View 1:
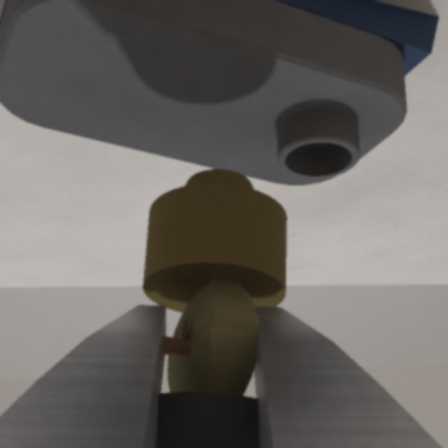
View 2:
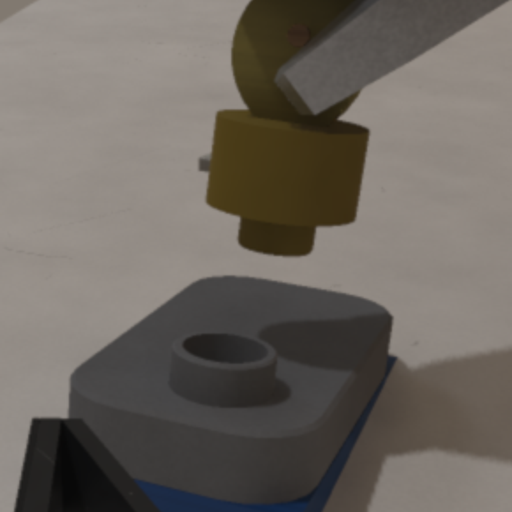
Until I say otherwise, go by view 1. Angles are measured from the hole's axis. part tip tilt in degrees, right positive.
2
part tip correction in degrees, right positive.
-2
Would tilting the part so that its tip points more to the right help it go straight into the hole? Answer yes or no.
no
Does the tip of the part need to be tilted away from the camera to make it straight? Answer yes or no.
no
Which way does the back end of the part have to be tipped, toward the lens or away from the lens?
Away from the lens
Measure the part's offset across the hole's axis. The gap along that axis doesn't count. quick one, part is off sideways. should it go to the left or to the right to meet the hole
to the right
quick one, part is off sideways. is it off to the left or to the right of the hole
to the left
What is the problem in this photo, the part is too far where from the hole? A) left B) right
A
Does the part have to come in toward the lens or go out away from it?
out
